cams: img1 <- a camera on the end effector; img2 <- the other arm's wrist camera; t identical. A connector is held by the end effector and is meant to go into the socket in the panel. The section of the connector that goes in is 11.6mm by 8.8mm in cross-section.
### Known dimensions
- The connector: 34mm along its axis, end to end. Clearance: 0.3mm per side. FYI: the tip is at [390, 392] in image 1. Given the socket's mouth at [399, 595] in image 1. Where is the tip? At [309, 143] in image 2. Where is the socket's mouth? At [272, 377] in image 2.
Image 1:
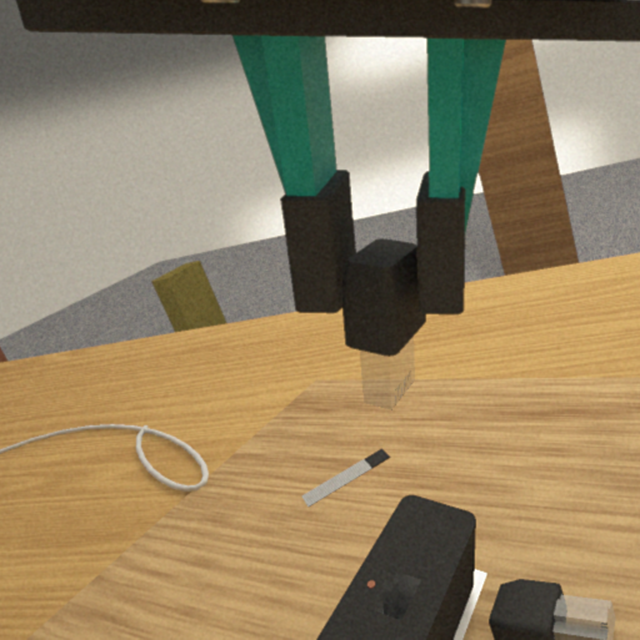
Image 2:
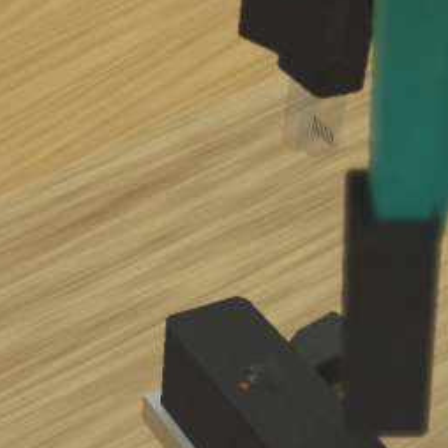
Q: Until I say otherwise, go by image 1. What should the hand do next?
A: It's lined up and straight, so slide it straight in.
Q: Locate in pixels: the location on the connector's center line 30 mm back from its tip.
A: [384, 269]
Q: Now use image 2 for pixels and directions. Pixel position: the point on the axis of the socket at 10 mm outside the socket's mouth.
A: [277, 347]
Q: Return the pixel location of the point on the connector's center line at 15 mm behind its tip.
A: [319, 78]
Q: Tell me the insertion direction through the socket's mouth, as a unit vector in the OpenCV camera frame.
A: [-0.14, 0.76, 0.63]
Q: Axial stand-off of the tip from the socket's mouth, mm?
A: 66.9 mm
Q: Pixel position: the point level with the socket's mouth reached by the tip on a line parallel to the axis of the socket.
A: [272, 376]
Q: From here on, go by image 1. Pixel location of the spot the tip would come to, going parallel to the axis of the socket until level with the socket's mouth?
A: [400, 594]
